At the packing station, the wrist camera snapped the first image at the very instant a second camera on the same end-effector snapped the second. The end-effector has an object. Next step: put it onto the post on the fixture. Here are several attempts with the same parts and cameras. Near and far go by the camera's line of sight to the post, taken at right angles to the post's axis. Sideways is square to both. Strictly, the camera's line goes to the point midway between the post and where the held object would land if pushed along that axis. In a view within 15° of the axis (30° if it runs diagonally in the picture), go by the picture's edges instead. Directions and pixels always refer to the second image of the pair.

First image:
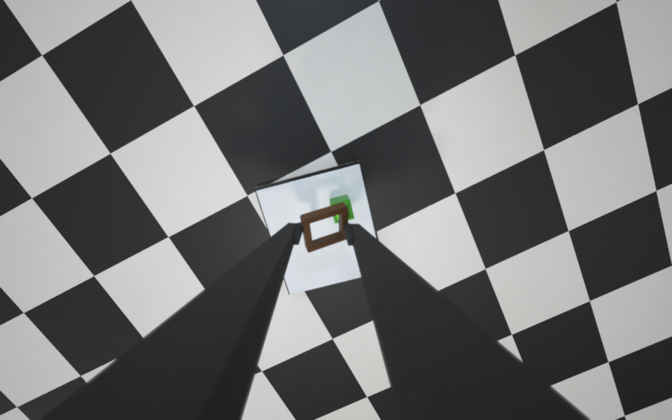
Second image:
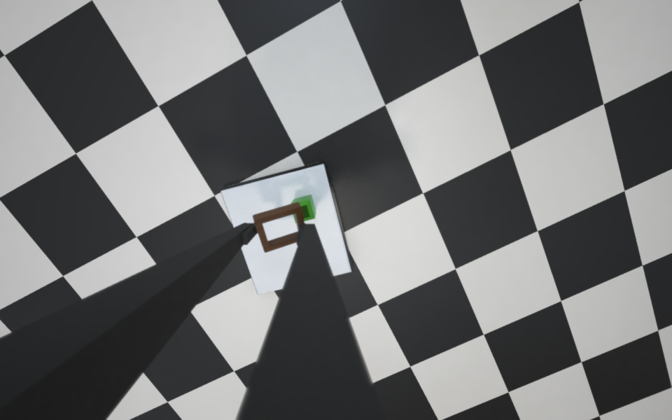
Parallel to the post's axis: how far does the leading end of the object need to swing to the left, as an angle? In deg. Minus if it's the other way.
-32
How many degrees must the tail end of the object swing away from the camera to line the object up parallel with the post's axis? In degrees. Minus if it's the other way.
-13
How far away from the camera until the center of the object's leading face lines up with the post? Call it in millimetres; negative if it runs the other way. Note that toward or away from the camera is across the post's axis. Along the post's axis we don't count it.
-7.6
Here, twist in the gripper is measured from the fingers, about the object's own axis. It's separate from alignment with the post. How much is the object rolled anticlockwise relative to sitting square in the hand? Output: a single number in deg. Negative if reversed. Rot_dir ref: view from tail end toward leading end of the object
+5
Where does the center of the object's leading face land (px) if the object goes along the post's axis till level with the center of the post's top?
x=283, y=219
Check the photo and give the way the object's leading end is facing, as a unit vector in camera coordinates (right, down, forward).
[-0.39, -0.59, 0.71]

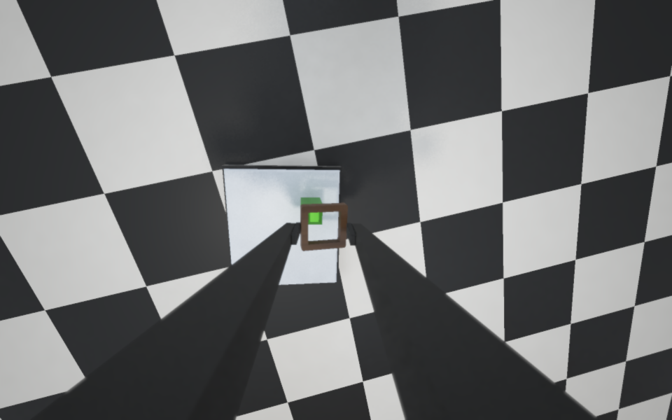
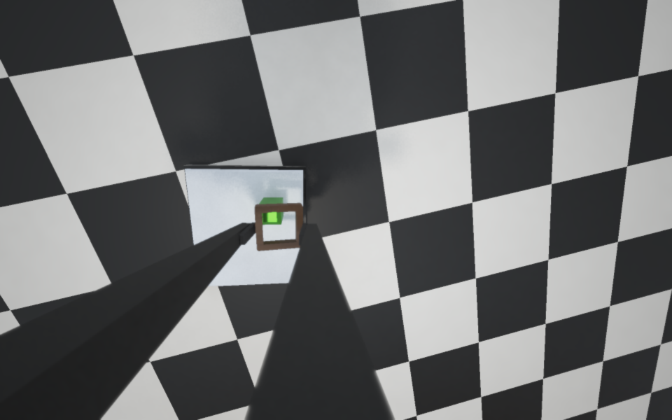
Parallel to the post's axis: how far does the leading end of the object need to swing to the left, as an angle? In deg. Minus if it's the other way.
-8
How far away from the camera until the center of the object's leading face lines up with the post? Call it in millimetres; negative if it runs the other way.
-1.6
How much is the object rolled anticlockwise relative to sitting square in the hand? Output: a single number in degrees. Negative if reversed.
0
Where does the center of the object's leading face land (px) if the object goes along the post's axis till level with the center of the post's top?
x=280, y=222
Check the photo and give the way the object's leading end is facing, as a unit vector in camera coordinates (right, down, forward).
[-0.25, -0.27, 0.93]

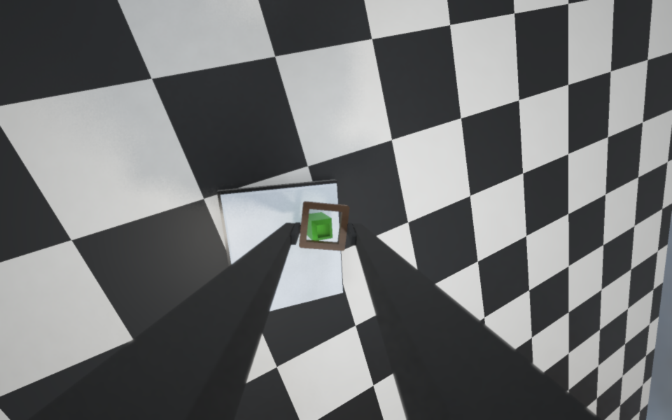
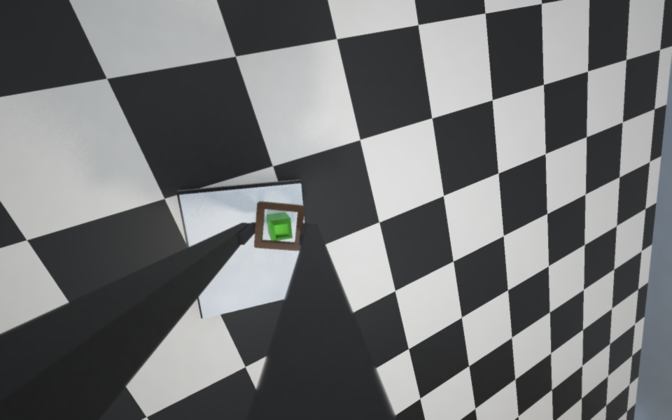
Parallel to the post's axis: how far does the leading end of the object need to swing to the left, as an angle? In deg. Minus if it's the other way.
+10
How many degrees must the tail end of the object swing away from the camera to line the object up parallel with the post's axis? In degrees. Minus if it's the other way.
+9
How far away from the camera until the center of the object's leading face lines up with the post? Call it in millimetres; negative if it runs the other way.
+3.7
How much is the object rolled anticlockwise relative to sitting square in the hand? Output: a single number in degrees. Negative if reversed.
-5
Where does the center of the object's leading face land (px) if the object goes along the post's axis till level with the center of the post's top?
x=279, y=223
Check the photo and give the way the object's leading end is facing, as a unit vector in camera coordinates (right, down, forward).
[-0.12, -0.13, 0.99]

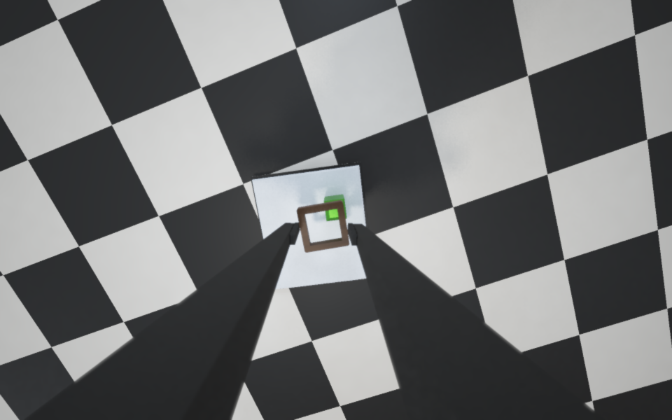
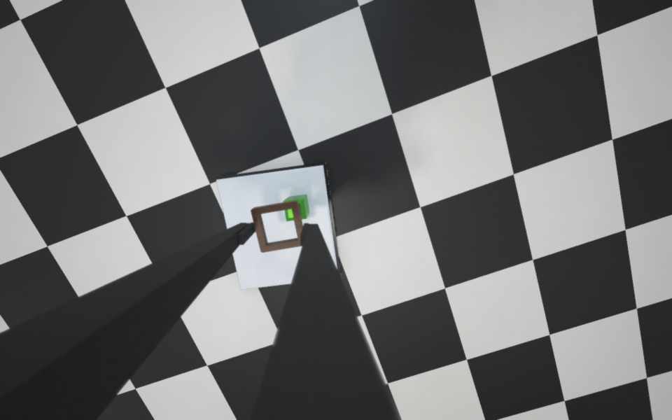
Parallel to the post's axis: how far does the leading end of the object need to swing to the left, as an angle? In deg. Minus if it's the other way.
-2
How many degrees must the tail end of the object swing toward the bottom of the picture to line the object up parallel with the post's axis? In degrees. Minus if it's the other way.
-1
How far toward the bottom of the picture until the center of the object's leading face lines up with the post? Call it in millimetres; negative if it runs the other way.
-5.3
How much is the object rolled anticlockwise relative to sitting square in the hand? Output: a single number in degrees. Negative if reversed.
+11
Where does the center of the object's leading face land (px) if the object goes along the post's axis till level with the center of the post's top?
x=283, y=221
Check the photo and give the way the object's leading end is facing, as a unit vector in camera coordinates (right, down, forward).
[-0.02, -0.22, 0.98]
